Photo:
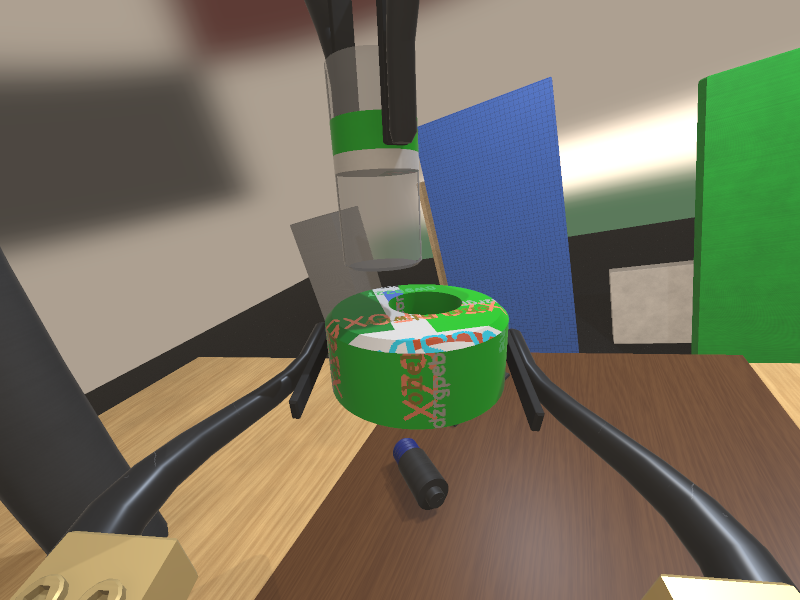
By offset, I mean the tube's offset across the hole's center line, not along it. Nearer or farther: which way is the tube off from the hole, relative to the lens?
Nearer

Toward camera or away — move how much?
8 mm away from the camera.

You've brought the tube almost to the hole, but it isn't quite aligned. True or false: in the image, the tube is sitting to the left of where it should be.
True

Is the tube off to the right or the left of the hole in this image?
The left
